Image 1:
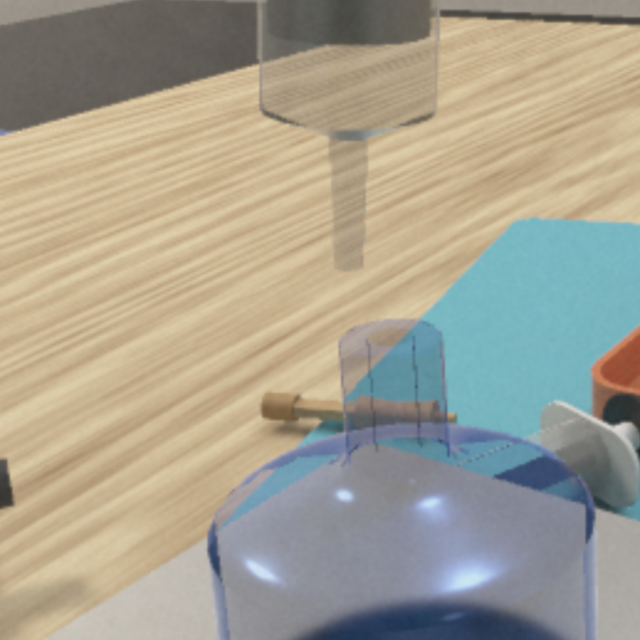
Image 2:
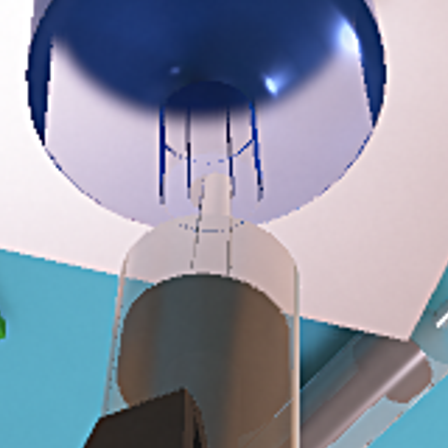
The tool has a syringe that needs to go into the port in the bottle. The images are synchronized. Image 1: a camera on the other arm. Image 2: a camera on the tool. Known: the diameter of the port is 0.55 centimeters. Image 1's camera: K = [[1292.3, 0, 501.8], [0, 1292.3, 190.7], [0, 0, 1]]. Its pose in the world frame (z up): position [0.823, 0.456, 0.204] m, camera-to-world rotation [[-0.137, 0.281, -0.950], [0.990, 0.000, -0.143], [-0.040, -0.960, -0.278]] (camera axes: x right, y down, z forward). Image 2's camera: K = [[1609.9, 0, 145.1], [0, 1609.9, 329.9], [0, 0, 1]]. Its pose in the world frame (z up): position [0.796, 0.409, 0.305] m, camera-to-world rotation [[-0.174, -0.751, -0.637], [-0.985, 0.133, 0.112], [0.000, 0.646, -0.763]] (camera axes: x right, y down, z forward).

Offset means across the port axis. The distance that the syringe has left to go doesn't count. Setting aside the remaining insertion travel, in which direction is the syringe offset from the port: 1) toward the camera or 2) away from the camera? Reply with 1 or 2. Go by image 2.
1

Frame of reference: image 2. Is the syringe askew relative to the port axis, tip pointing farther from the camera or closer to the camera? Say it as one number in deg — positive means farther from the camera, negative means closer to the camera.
-1

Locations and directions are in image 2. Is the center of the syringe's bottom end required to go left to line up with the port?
Yes

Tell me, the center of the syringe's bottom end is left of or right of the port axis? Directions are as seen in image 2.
Right

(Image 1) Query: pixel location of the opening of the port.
(390,336)

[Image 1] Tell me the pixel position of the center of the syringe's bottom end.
(348,266)

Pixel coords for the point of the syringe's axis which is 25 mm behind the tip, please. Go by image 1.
(349,38)

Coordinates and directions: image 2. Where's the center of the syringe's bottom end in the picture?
(217,184)

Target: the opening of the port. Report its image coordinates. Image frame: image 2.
(211,193)

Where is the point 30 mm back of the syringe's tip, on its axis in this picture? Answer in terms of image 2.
(203,367)

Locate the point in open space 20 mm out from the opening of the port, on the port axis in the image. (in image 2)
(216,297)

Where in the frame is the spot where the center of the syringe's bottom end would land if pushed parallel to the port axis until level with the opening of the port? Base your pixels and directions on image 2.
(213,123)

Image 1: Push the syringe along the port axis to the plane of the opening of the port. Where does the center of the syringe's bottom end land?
(356,370)
